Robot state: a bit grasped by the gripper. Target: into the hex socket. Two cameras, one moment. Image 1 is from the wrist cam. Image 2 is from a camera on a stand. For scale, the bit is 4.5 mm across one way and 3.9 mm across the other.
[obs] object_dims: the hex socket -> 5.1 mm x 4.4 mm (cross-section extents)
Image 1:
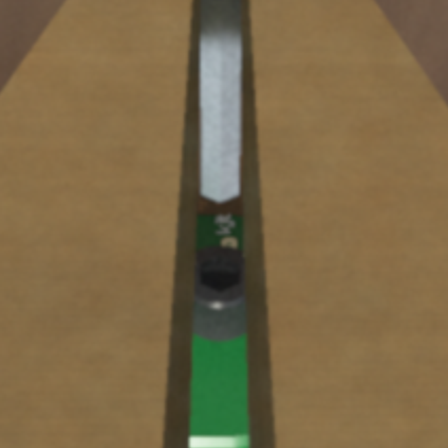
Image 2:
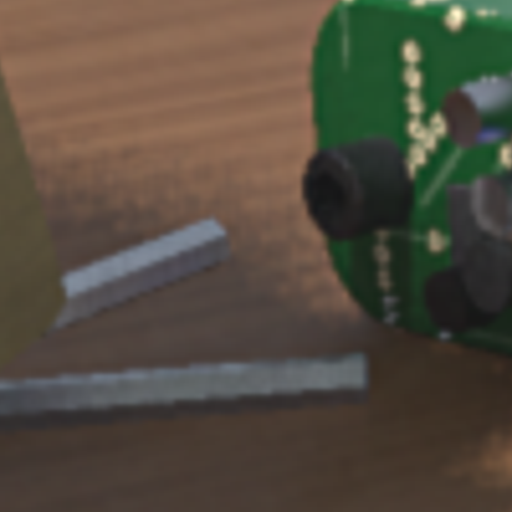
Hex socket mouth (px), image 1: [219, 273]
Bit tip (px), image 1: [220, 188]
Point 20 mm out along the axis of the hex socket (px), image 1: [220, 150]
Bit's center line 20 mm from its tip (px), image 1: [220, 38]
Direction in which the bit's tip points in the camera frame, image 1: [-0.02, 0.81, 0.59]
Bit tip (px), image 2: [218, 240]
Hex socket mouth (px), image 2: [329, 196]
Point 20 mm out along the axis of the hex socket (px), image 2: [148, 244]
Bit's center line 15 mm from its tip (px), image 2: [80, 295]
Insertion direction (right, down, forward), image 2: [0.70, -0.17, 0.70]
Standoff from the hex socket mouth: 1.26 cm
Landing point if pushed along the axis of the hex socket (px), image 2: [330, 210]
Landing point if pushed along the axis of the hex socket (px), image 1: [220, 264]
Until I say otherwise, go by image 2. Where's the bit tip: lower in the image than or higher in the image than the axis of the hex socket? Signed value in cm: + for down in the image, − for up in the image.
0.13
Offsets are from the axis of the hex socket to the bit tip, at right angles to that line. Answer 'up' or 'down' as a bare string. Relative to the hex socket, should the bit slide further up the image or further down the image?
up
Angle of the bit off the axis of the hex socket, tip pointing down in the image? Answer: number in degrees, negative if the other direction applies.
-6
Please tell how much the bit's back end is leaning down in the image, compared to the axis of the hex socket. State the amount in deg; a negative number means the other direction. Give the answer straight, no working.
6
